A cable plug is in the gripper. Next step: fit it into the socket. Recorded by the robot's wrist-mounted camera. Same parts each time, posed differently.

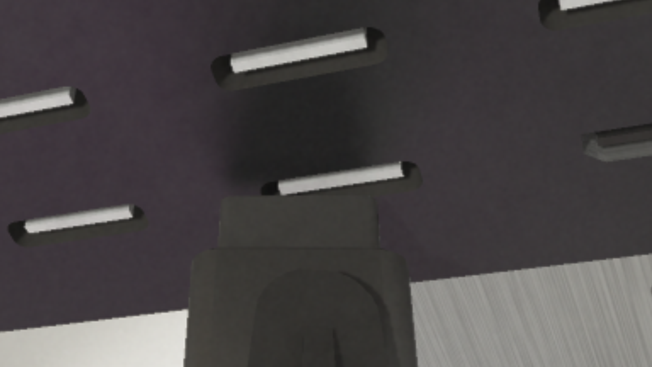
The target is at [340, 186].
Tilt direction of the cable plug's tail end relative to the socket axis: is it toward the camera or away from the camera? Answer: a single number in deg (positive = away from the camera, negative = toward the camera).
+2

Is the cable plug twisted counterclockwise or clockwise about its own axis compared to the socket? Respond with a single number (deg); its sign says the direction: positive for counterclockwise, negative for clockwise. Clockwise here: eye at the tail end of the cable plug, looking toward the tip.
-13
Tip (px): [298, 206]
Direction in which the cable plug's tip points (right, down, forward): [0.11, -0.69, 0.72]
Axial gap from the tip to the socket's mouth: 0.26 cm

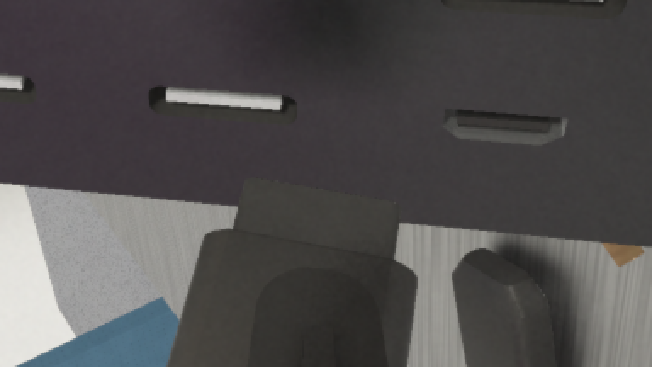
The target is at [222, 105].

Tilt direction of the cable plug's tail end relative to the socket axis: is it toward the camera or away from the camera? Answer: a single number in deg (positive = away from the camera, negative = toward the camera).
+3

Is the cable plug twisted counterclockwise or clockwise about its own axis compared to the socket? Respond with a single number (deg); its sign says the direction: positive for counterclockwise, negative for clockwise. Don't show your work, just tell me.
-1
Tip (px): [321, 199]
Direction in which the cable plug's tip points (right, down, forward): [0.28, -0.71, 0.64]
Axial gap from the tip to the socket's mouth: 1.34 cm

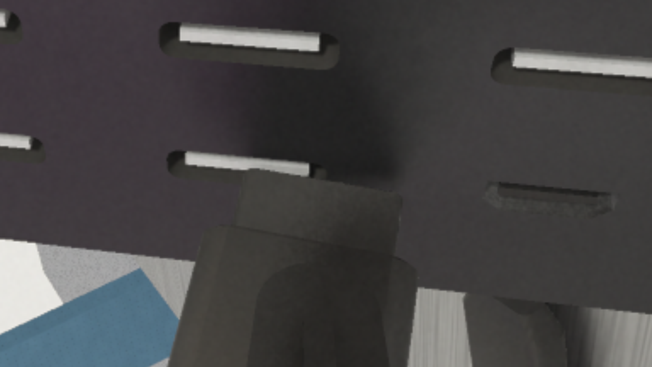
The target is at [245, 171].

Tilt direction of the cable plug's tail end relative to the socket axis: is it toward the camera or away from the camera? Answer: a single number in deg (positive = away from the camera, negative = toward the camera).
+6

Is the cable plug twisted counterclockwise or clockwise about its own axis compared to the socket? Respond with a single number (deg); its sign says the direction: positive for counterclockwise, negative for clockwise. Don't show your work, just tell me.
0
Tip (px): [322, 189]
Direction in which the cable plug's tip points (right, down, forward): [0.27, -0.77, 0.58]
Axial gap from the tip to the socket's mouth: 0.16 cm

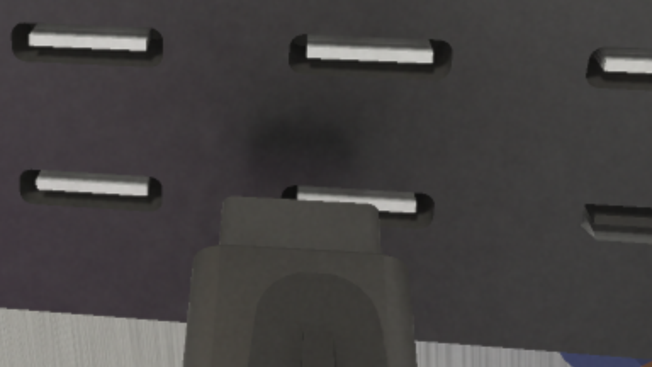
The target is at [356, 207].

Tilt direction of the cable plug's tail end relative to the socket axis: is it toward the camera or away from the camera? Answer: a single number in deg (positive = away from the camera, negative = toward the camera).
+18

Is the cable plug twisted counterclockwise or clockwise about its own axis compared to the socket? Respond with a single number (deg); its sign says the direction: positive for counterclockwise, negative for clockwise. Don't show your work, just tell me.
0
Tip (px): [299, 211]
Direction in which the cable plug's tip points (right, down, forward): [0.13, -0.66, 0.74]
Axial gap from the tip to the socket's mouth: 0.84 cm

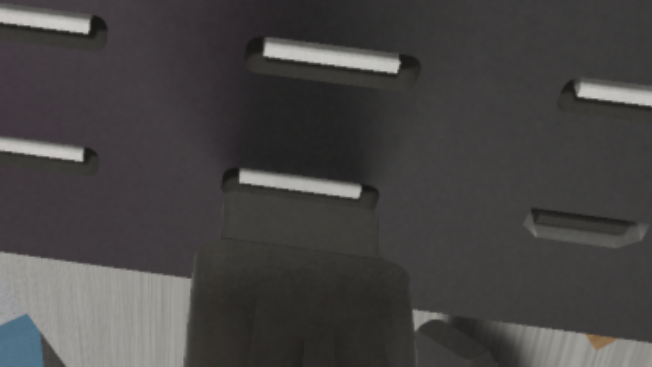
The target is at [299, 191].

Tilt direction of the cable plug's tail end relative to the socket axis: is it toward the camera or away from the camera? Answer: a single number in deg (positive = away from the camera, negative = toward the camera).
-1

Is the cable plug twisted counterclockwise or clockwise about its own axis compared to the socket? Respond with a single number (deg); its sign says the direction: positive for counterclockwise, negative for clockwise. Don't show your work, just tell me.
0
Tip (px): [299, 211]
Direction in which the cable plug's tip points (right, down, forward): [0.12, -0.65, 0.75]
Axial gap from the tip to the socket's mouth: 0.35 cm

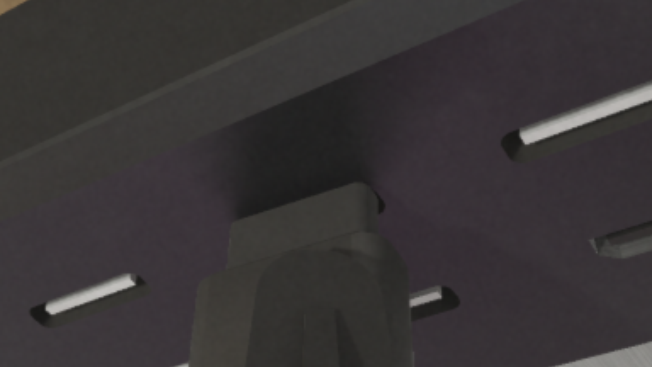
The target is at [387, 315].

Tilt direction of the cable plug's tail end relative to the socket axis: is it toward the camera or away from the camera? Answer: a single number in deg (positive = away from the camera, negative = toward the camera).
+1

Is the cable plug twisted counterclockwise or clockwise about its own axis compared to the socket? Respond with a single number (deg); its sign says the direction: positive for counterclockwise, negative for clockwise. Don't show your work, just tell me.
-2
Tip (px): [302, 212]
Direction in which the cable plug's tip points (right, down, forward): [0.15, -0.67, 0.73]
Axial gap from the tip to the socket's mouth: 0.11 cm
